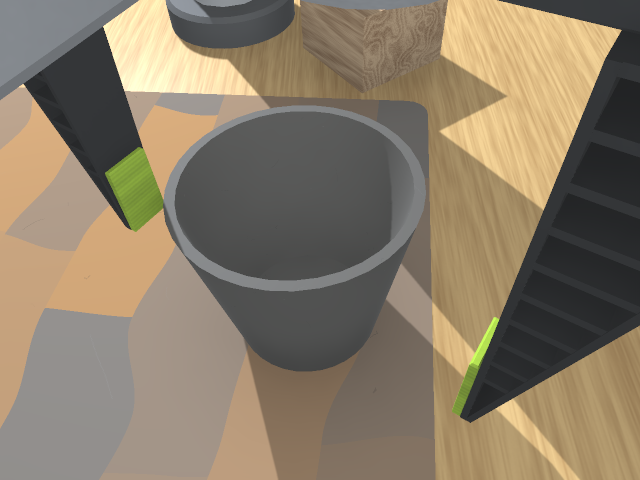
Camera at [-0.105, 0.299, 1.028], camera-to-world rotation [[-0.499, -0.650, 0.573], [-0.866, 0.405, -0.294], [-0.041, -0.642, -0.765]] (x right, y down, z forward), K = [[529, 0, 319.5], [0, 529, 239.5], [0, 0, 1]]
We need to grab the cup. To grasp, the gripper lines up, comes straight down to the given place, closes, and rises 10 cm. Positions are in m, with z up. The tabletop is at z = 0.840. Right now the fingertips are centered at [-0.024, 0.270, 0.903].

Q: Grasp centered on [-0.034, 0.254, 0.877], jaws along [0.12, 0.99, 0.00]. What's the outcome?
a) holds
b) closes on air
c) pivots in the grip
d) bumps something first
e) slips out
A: e
